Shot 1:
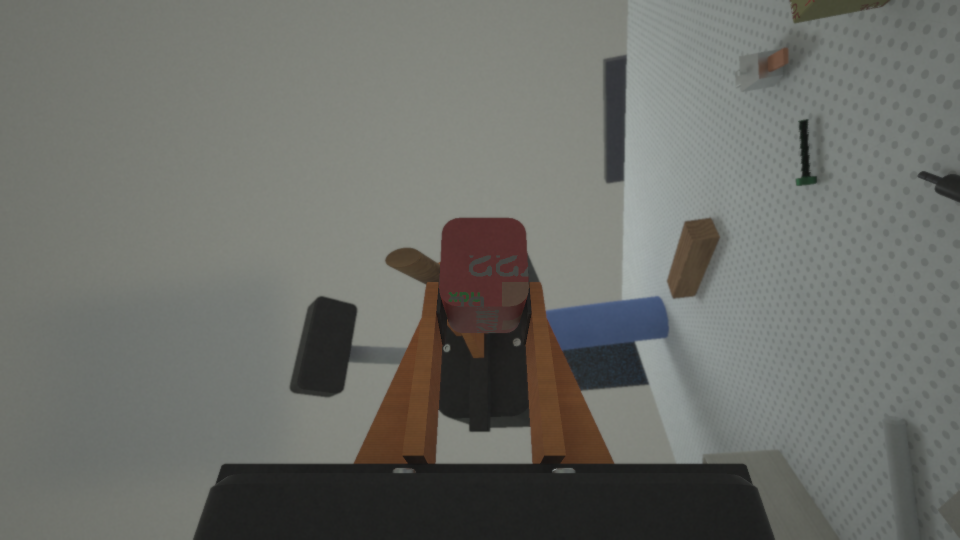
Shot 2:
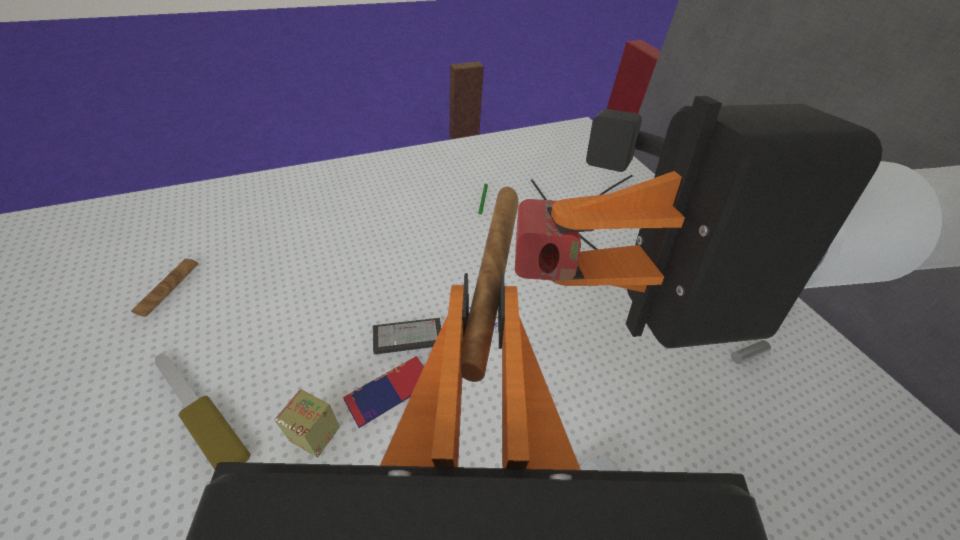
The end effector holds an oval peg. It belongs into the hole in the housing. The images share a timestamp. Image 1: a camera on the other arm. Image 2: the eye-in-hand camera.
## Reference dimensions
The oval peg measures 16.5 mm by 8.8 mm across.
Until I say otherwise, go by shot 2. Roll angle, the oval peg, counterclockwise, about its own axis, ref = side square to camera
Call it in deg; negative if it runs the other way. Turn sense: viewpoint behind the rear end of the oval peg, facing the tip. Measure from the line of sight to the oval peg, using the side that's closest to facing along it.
7.4

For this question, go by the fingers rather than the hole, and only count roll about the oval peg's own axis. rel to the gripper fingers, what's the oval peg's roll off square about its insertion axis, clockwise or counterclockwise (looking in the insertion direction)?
counterclockwise

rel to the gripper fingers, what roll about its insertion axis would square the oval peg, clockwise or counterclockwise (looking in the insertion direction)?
clockwise

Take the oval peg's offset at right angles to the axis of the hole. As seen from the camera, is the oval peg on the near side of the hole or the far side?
near

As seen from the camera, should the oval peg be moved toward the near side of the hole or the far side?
far

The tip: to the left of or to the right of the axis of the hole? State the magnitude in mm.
Left, 17.3 mm

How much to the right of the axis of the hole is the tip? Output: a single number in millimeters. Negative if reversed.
-17.3

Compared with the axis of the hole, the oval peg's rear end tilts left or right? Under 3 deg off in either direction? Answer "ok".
Left

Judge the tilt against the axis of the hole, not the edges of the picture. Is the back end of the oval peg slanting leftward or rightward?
It slants leftward.

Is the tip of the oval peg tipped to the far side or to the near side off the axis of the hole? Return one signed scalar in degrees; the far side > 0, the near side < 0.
-18.6
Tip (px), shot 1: (402, 257)
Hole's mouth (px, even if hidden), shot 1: (483, 297)
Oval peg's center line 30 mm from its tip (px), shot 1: (434, 275)
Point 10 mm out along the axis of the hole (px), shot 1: (483, 305)
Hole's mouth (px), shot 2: (548, 258)
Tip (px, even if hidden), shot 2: (507, 200)
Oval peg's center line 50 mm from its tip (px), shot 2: (483, 311)
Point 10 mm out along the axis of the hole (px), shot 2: (549, 271)
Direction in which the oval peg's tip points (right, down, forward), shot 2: [0.19, -0.81, 0.55]
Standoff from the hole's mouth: 9.4 mm
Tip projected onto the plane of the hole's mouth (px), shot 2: (508, 190)
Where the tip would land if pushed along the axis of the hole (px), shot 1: (397, 247)
